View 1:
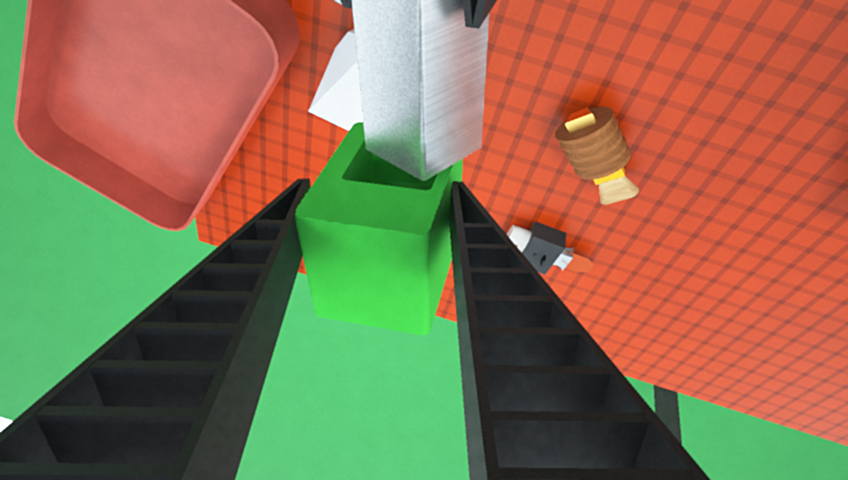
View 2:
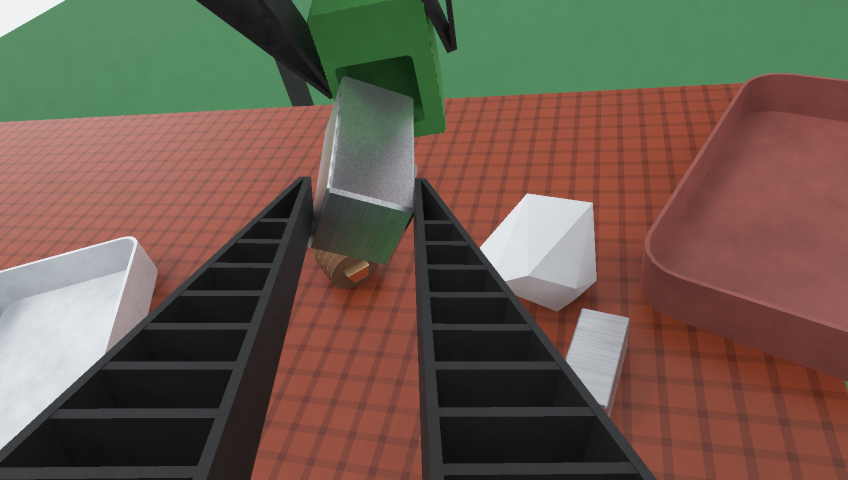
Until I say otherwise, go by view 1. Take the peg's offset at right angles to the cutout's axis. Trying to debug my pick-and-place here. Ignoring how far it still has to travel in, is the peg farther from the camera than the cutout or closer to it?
Farther
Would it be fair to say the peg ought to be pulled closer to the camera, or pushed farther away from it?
pulled
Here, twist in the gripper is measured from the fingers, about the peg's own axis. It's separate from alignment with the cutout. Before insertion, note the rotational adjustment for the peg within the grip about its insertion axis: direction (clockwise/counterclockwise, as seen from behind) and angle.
Counterclockwise, 19°
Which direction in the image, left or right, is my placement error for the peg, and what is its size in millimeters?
Right, 8.0 mm
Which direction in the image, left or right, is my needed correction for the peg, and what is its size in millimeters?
Left, 8.0 mm
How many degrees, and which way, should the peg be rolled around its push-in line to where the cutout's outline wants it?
31° counterclockwise.
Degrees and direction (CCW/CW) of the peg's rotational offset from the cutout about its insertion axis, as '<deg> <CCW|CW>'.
31 CW
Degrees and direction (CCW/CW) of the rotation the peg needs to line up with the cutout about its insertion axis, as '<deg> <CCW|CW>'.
31 CCW
